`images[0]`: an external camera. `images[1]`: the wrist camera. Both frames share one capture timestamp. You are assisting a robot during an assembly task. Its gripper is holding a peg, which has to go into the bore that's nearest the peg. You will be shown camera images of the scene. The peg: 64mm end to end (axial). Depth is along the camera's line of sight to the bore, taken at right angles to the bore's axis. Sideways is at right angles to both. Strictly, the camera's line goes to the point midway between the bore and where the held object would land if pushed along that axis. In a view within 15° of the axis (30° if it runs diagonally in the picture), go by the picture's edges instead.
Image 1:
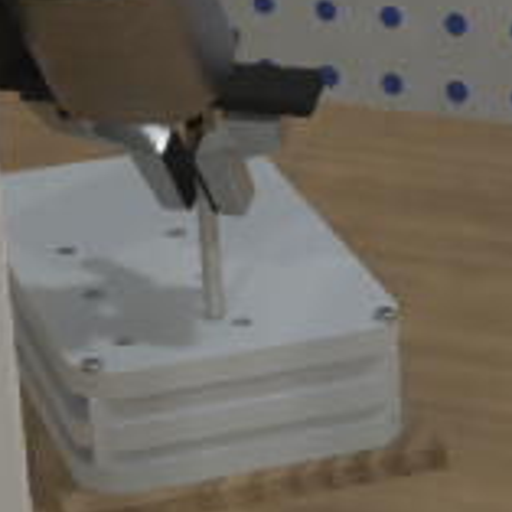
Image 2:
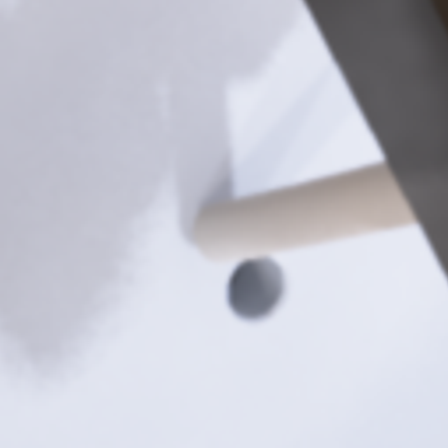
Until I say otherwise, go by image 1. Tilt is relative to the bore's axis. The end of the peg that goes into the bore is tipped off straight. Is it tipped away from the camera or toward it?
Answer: toward
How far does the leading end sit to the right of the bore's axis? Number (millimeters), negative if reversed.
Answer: -6.7
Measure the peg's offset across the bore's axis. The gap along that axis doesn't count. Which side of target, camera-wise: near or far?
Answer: Far.
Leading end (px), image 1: (214, 315)
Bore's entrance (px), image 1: (241, 321)
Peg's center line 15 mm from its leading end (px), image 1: (210, 256)
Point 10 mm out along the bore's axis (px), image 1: (239, 285)
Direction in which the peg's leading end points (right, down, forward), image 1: [0.08, 1.00, 0.03]
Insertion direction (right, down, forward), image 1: [0.03, 0.91, 0.40]
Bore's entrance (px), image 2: (258, 287)
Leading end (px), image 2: (217, 233)
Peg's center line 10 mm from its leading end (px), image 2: (307, 214)
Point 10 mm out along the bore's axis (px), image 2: (331, 319)
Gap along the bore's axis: 1.1 mm
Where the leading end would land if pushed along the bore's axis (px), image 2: (210, 230)
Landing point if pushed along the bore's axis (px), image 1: (215, 319)
